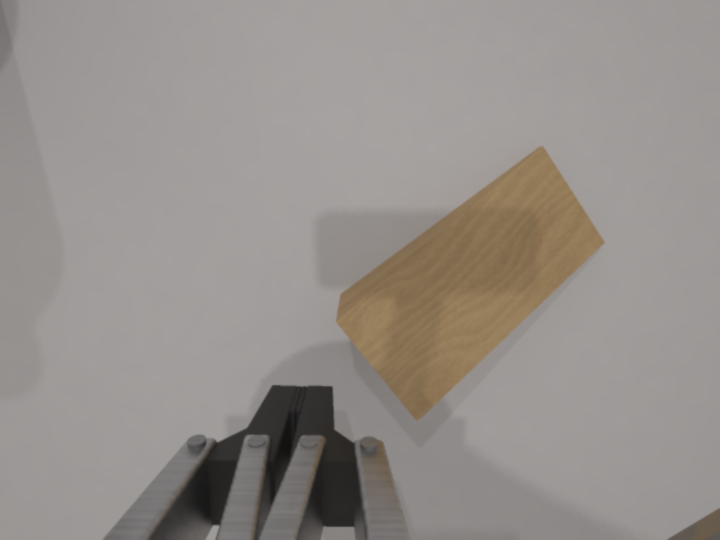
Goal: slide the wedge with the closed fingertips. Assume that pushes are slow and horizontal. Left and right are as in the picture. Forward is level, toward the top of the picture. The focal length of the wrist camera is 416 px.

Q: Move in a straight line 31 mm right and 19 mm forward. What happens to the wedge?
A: It slides along with almost no turn.

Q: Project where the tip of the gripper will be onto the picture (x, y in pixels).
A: (394, 358)

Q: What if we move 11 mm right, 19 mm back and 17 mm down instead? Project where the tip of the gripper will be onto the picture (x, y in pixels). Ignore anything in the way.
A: (338, 430)

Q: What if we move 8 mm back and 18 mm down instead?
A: (309, 404)
